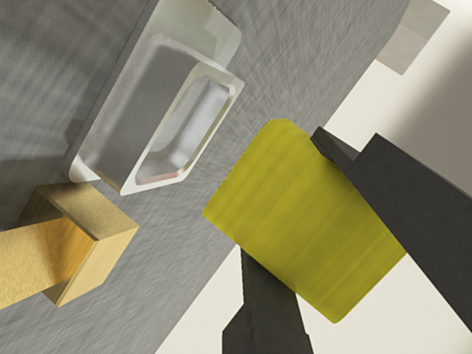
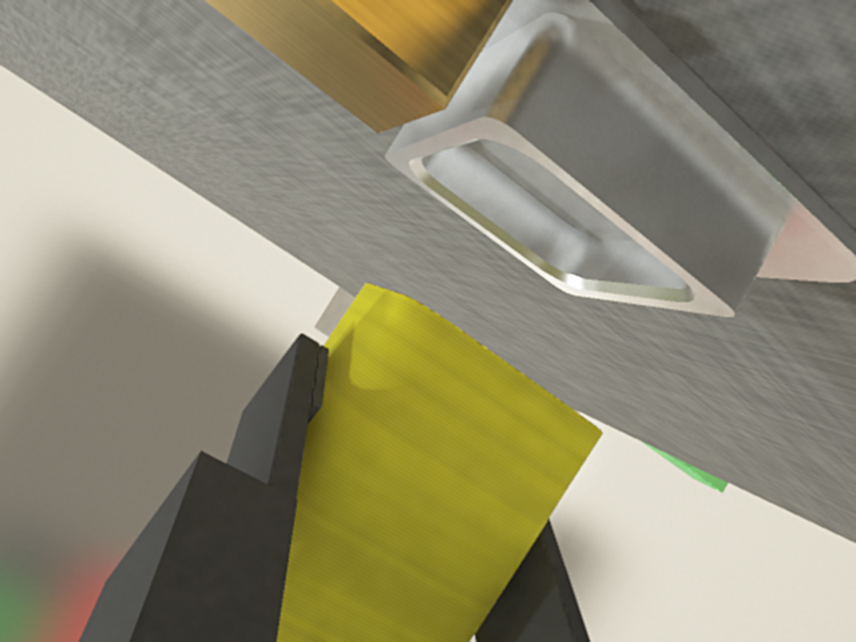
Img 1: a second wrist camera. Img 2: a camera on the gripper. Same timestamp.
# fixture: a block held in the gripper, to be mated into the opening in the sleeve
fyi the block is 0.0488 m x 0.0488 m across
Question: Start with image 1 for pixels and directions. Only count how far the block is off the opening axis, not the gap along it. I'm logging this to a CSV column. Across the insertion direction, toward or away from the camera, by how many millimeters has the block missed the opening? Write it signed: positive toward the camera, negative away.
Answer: -2.8

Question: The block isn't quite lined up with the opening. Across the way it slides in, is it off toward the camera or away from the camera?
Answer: away

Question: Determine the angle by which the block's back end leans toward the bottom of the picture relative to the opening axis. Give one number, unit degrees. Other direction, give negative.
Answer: +1

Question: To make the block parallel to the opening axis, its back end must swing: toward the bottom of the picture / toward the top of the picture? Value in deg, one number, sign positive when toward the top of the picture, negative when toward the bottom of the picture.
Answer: +1

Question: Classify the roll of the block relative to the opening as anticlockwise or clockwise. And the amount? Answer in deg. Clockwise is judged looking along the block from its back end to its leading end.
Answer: 2° anticlockwise

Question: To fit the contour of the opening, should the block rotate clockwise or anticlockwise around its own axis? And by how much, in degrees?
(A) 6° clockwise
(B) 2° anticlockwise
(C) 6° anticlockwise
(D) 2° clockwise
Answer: D

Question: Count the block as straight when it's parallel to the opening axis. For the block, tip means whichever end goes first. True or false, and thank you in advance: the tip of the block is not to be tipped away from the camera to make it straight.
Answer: False

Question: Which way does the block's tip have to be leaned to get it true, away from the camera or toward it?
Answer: Away

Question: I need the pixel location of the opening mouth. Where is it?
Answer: (189, 133)

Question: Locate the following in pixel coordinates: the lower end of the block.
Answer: (247, 163)

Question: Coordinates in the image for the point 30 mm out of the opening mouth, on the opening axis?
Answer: (242, 172)

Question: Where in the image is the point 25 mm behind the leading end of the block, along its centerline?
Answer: (292, 199)

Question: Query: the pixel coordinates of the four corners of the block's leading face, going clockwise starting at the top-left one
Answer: (267, 119), (289, 117), (233, 194), (195, 219)

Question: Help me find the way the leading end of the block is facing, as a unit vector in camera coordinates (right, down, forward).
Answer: [-0.77, -0.62, 0.14]

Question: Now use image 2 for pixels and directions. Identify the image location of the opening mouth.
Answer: (539, 228)

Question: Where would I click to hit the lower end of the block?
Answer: (475, 351)

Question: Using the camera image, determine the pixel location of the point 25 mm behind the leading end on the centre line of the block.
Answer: (410, 450)

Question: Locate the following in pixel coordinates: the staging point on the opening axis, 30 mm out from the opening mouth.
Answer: (466, 350)

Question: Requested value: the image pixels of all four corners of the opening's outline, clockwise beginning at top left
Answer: (406, 168), (504, 139), (703, 300), (562, 283)

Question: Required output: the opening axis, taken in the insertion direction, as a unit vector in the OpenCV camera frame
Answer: [0.52, -0.85, 0.09]

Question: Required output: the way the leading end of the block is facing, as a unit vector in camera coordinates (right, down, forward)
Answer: [0.56, -0.83, 0.06]

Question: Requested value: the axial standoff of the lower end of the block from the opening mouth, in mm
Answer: 28.8

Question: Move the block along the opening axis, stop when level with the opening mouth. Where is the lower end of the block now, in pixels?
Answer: (543, 237)

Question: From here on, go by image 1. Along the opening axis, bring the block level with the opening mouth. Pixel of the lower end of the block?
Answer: (197, 126)
